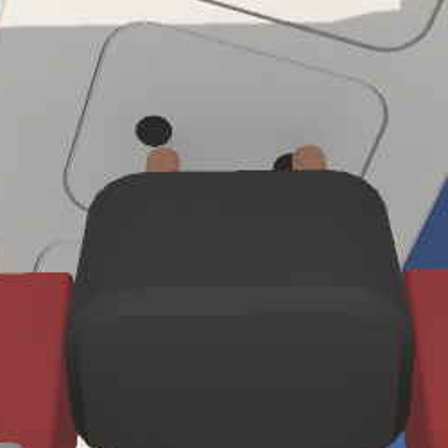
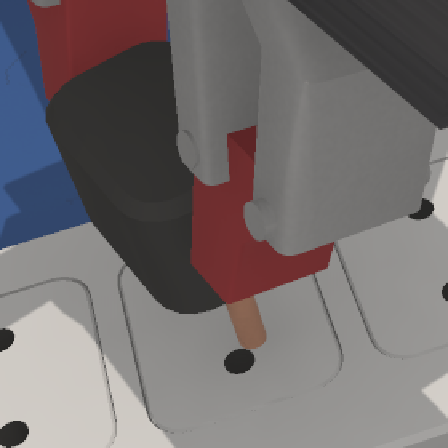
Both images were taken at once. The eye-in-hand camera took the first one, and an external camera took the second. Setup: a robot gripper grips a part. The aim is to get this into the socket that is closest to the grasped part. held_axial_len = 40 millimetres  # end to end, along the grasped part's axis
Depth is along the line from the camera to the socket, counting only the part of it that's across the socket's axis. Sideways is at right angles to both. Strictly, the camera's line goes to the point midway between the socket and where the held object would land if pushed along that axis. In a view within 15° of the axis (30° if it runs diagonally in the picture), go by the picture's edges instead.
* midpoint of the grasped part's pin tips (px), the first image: (235, 158)
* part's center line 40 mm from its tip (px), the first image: (240, 393)

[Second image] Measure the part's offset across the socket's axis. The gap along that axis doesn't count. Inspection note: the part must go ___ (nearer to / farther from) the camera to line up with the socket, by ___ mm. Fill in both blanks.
Nearer to, 1.7 mm

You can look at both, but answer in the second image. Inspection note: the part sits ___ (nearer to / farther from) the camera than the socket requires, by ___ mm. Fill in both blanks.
Farther from, 1.7 mm
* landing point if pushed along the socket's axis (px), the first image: (235, 153)
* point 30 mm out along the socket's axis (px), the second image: (178, 184)
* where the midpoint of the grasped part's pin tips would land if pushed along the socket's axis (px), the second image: (223, 308)
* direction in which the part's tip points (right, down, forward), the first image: [0.00, -0.42, 0.91]
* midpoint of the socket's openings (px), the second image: (226, 316)
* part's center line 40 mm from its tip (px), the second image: (155, 116)

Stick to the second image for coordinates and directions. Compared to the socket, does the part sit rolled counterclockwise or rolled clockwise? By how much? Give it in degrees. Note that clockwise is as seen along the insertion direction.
counterclockwise, 19°

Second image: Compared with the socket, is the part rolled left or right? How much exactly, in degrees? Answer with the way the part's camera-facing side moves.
right, 19°
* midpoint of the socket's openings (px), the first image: (223, 150)
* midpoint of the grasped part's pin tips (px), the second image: (221, 303)
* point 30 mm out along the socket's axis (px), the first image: (222, 307)
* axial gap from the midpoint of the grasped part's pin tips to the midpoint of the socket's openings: 1.1 mm
